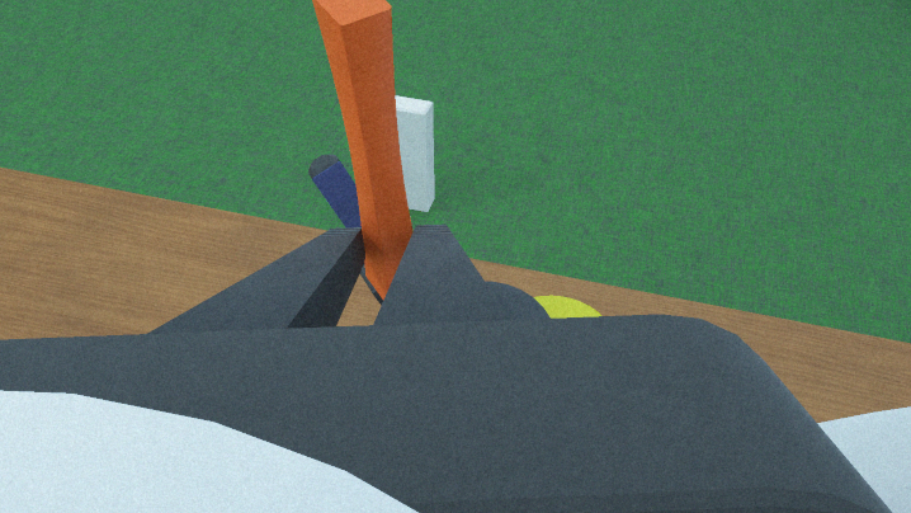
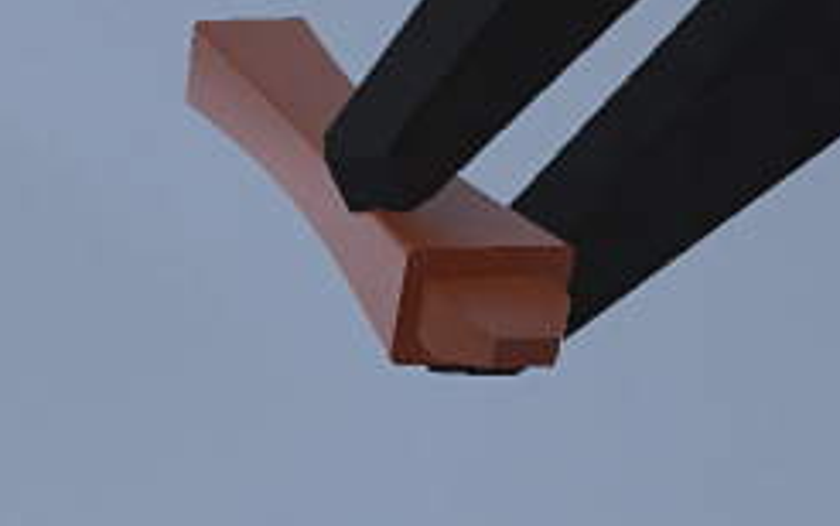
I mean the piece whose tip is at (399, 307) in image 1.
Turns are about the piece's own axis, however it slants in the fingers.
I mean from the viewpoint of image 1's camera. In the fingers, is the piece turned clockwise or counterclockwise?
counterclockwise
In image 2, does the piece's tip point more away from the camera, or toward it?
toward
